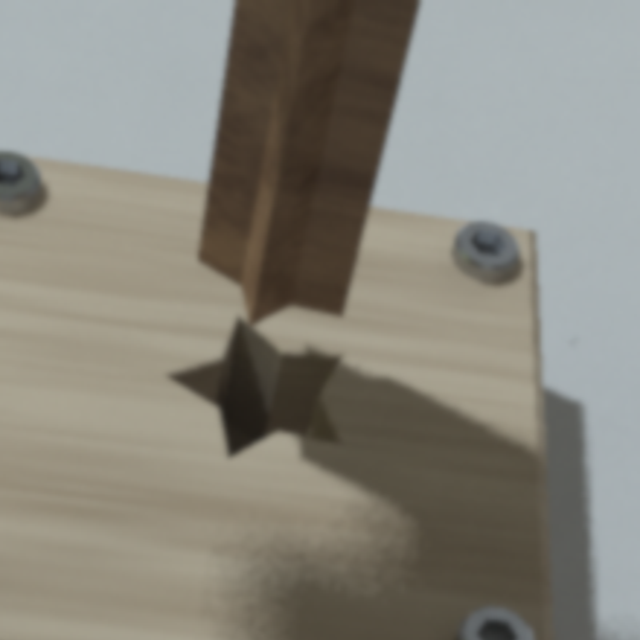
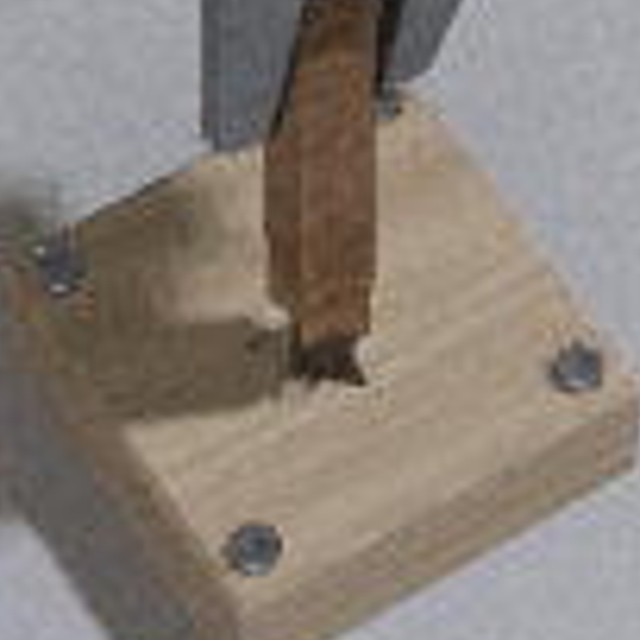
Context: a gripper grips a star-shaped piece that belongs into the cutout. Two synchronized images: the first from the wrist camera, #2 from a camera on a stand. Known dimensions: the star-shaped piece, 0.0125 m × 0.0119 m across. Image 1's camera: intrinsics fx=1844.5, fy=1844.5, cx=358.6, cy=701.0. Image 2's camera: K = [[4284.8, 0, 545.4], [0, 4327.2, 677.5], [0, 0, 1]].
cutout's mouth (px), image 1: (264, 388)
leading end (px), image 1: (278, 274)
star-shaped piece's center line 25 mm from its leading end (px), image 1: (328, 20)
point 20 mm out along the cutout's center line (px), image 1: (299, 217)
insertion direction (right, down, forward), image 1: [-0.18, 0.50, 0.85]
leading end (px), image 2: (326, 304)
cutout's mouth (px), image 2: (313, 346)
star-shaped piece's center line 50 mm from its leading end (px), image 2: (323, 47)
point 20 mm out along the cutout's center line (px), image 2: (311, 253)
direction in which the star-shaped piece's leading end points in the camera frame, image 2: [-0.04, 0.44, 0.90]
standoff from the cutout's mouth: 11.6 mm
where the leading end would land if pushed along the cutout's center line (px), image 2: (326, 357)
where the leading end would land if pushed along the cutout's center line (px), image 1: (259, 368)

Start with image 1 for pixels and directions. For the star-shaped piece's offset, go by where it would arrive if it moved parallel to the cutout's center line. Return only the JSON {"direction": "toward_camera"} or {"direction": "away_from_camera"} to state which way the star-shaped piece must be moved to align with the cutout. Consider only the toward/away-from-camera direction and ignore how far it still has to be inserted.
{"direction": "toward_camera"}

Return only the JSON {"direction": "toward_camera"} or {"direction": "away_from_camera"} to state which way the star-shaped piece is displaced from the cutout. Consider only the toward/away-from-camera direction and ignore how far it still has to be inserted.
{"direction": "away_from_camera"}

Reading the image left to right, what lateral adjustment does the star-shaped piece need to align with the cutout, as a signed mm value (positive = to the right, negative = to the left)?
+0.8 mm

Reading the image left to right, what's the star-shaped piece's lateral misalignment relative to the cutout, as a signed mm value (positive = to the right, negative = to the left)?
-0.8 mm
